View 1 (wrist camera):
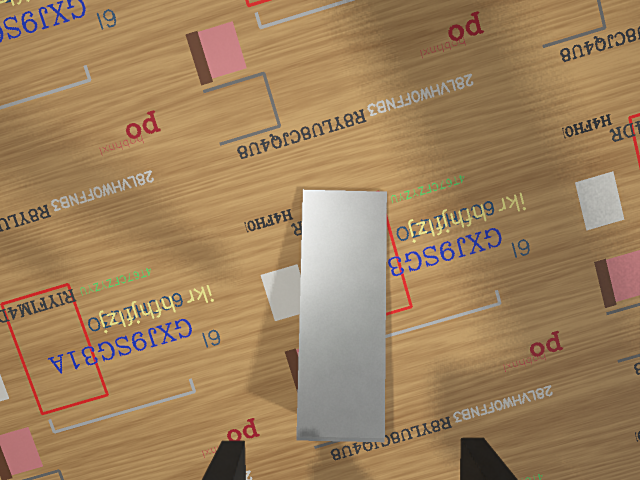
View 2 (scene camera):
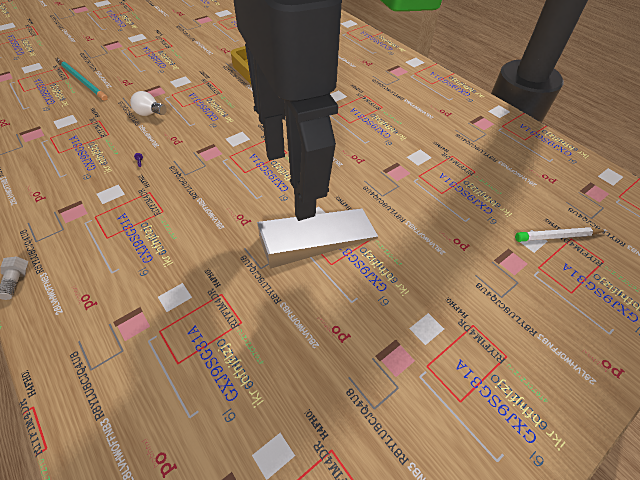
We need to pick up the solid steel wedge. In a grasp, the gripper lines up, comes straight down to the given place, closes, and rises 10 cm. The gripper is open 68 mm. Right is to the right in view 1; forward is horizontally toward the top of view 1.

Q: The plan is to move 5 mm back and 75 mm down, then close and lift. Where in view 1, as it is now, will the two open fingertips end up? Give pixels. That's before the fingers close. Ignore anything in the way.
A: [271, 380] and [410, 378]

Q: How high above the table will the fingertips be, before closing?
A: 12 mm

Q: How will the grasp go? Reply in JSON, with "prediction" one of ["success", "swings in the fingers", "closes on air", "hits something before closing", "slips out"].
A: {"prediction": "success"}

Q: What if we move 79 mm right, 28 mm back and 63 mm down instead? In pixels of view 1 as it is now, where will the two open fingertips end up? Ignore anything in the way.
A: [437, 437] and [582, 435]
